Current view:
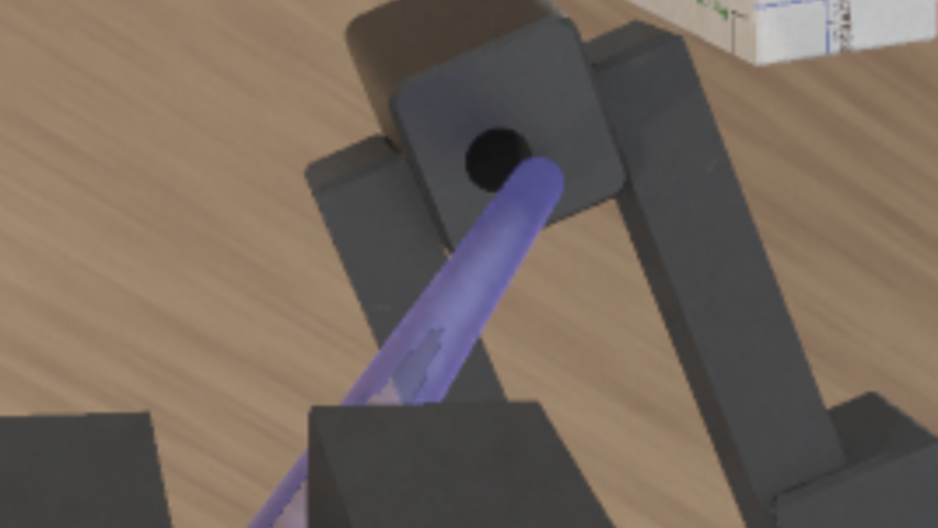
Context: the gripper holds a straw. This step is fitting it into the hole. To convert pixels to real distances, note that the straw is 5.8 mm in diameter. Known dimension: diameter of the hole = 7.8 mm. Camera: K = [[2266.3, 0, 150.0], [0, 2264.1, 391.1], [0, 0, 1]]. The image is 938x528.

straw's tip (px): (537, 182)
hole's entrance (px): (498, 160)
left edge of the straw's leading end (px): (512, 182)
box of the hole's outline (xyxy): [464, 127, 531, 192]
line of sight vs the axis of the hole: 21°
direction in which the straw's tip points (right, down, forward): [0.26, -0.24, 0.94]
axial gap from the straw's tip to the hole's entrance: 3.4 mm
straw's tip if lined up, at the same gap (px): (504, 168)
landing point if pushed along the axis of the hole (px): (531, 174)
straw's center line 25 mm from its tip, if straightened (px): (594, 254)

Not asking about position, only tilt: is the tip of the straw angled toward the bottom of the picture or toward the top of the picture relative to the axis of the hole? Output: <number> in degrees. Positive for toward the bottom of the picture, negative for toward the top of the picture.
8

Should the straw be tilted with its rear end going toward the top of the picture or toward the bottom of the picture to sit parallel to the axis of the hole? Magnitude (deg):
8° down

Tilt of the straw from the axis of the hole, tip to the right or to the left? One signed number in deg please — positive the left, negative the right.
-19

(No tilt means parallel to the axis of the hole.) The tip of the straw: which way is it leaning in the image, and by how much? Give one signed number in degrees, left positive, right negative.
-19°

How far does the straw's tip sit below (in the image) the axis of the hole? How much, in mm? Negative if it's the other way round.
1.8

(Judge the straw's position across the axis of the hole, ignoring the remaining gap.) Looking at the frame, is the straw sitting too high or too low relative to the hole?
Too low
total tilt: 21°
